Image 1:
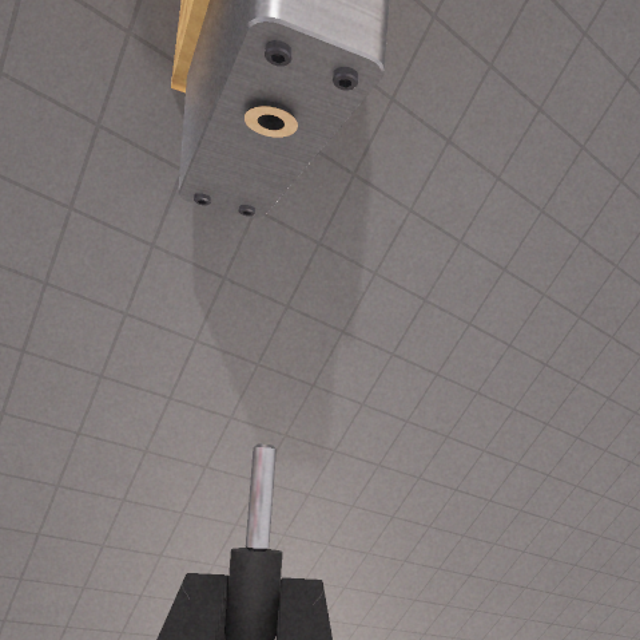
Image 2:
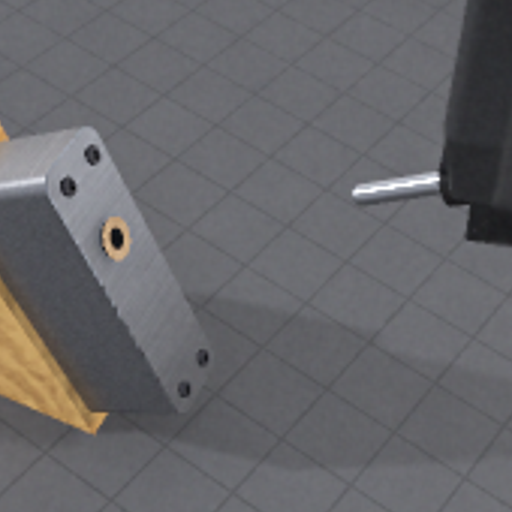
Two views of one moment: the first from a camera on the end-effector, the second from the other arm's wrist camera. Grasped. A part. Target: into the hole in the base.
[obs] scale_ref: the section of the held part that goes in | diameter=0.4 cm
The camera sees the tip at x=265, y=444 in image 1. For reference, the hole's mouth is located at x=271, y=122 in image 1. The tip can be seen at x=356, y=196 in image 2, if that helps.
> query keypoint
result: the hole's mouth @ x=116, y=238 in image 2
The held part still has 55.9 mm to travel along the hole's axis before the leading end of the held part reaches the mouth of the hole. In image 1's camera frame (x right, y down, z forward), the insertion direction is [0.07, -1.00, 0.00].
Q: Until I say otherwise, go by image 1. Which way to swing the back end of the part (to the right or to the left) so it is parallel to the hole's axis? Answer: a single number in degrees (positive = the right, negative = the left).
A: 0

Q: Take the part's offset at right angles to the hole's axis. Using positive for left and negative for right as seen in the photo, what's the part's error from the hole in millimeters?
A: -3 mm

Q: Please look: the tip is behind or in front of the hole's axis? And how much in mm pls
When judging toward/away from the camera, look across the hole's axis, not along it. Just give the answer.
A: in front, 2 mm

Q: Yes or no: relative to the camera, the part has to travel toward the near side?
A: No

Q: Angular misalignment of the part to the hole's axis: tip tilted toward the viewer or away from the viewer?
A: away

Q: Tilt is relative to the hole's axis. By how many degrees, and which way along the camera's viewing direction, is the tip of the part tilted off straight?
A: 4° away from the camera
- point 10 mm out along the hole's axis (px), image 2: x=154, y=234
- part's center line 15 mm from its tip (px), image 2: x=433, y=183
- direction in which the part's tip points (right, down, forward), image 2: [-0.78, -0.01, 0.63]
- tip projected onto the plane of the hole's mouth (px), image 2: x=117, y=222
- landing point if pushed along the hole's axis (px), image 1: x=289, y=120
